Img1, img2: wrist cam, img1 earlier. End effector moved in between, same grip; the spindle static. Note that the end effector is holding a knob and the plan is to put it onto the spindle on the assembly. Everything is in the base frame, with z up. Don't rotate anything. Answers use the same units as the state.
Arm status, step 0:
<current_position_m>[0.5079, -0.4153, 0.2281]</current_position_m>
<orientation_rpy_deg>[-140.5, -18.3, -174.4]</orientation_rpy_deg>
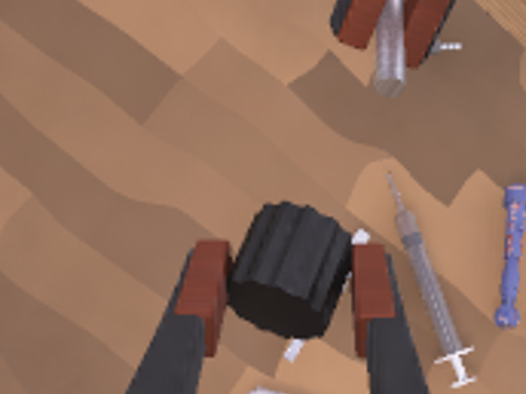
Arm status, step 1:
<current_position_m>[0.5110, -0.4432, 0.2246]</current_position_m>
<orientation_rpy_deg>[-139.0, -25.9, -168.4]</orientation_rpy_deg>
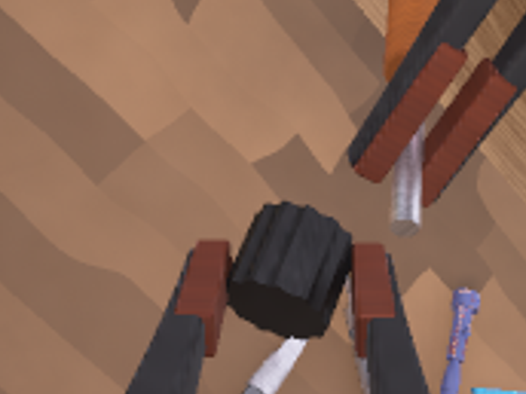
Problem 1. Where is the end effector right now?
[0.5110, -0.4432, 0.2246]
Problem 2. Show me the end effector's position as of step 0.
[0.5079, -0.4153, 0.2281]
